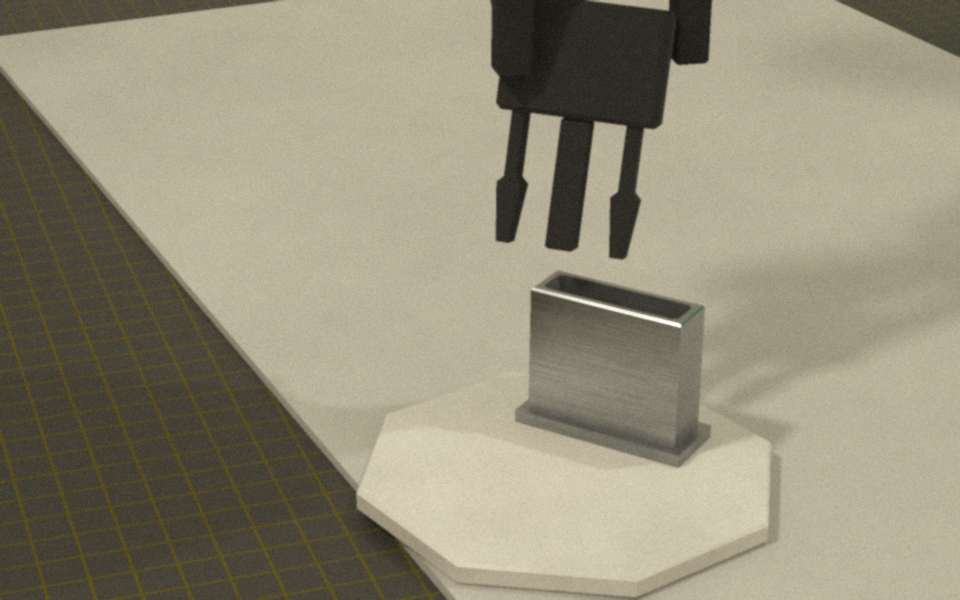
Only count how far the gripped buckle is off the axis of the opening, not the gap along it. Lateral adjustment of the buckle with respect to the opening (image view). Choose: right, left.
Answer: Right

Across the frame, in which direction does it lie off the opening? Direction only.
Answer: left

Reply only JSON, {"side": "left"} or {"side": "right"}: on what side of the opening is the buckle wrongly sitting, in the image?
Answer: {"side": "left"}

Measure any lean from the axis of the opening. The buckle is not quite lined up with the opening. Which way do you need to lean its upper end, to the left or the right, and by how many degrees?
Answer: To the left, 6°

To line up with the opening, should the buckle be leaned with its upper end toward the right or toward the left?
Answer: Its upper end should be leaned toward the left.

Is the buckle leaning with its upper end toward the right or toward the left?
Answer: Its upper end is leaning toward the right.

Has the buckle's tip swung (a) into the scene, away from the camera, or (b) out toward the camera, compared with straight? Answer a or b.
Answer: b

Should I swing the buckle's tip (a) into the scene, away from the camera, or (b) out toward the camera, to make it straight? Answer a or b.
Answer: a

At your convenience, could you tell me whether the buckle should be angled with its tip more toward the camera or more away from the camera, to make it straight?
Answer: Away

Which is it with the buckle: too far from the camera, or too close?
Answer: Too far from the camera, 5.1 mm.

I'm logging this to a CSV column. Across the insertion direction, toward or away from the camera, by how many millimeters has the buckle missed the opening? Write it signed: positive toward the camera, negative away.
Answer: -5.1

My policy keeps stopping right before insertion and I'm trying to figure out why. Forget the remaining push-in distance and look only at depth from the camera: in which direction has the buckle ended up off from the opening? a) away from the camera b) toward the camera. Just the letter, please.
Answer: a
